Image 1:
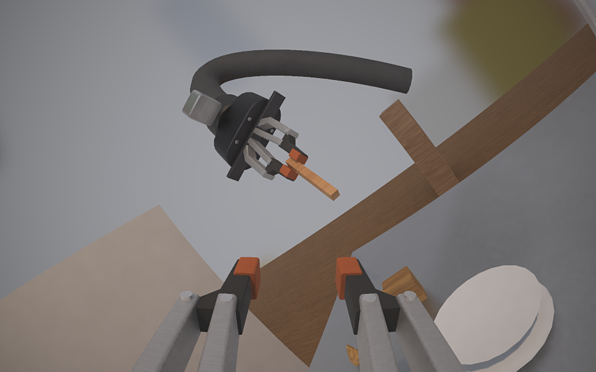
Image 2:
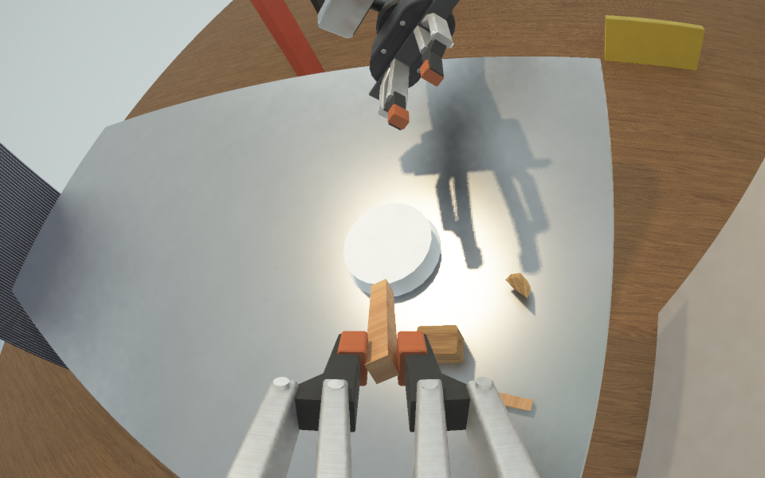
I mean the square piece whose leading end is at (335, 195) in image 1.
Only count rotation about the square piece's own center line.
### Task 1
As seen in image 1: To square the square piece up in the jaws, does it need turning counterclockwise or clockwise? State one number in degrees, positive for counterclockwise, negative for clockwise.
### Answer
+27
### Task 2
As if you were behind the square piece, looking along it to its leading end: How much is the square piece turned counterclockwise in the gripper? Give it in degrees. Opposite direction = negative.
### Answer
+27
